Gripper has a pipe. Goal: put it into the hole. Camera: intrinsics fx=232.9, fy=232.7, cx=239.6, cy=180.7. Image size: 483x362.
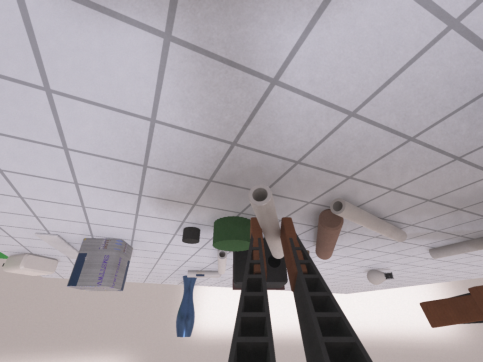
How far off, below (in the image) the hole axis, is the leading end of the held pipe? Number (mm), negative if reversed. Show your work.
Tip at (278, 251), hole at (274, 261)
Gap along the axis ≈ 32.4 mm
Pushed straight in, it lands at (273, 260)
Its miss has a component of 0.8 px up in the image
Scale that way ≈ 1.06 px/mm
Offset = 0.8 / 1.06 = 0.8 mm
Final answer: -0.8

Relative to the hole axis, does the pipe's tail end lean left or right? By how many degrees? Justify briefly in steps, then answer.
Tip at (278, 251)
50 mm back along its center line: (272, 232)
If it were straight, that would be at (288, 232)
The difference has a component of 16.1 px left
At about 1.47 px/mm, that's 16.1 / 1.47 = 11.0 mm
Its tail end leans asin(11.0 / 50) = 13° that way, so its tip points right
Final answer: left, 13 deg
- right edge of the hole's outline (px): (280, 261)
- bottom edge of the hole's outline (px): (274, 267)
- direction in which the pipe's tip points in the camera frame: [0.22, 0.51, 0.83]
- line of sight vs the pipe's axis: 15 deg
